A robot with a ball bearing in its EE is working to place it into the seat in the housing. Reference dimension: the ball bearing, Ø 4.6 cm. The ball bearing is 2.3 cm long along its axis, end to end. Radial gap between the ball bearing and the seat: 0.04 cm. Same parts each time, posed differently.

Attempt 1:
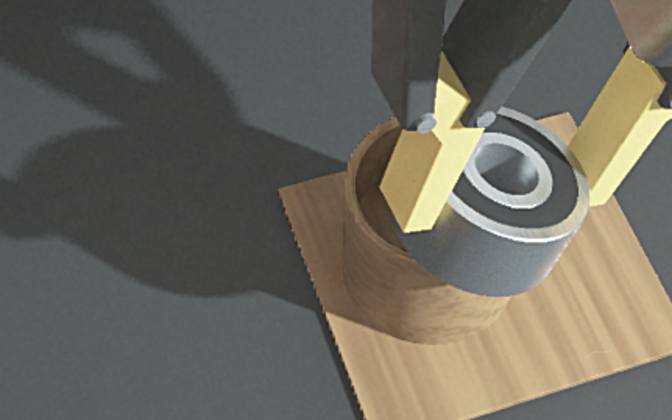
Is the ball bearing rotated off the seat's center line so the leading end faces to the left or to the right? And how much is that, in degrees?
15° left
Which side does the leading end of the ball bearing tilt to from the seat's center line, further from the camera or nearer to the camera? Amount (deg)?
11° nearer
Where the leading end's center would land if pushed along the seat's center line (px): (470, 242)

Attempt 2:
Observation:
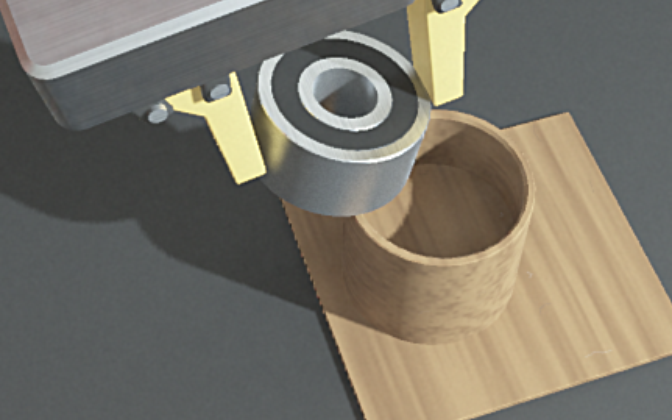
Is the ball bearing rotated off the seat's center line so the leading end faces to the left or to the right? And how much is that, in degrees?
10° left
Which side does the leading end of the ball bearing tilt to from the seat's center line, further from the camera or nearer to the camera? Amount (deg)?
5° nearer
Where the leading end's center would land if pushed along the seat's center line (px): (328, 158)

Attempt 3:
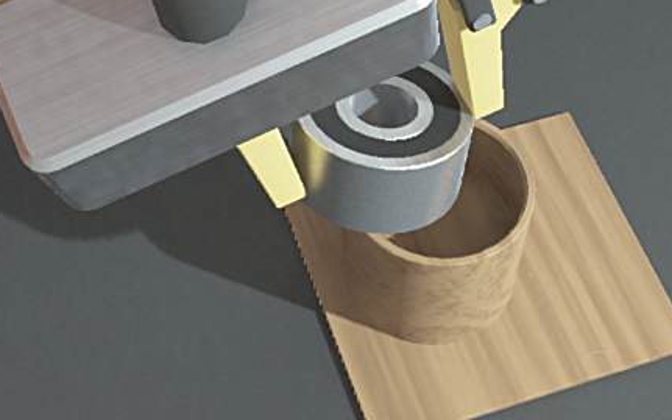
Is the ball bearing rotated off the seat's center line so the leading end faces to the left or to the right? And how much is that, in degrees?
3° left
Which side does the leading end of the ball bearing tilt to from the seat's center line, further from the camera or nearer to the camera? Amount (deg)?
11° nearer
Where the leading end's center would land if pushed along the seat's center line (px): (373, 194)

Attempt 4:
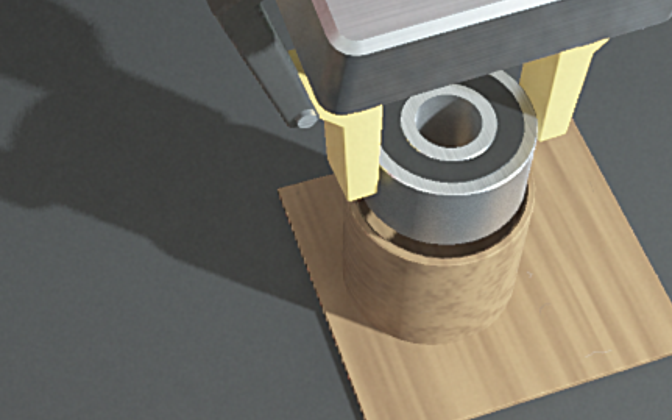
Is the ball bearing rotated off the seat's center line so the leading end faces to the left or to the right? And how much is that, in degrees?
0°
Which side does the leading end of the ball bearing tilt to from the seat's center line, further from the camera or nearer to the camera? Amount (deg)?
0°
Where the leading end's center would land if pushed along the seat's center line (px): (440, 183)
